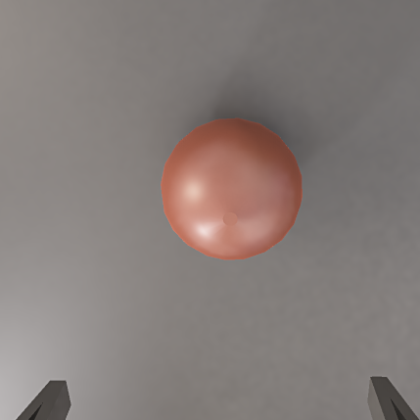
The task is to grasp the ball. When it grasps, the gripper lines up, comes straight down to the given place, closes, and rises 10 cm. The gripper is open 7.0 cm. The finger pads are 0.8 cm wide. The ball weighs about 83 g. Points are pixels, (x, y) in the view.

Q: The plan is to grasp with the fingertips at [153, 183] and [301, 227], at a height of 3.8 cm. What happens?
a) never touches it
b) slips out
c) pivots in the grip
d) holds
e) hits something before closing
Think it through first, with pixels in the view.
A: Way in: clear.
The fingers overlap it by 2.6 cm from their tips.
Width at the pads: 6.2 cm
Once gripped, the pads press on it about 10° from head-on.
Weight: about 83 g
Center of mass: [231, 189], 0.6 cm horizontally from the middle of where it's gripped
The pads can hold that.
Answer: d
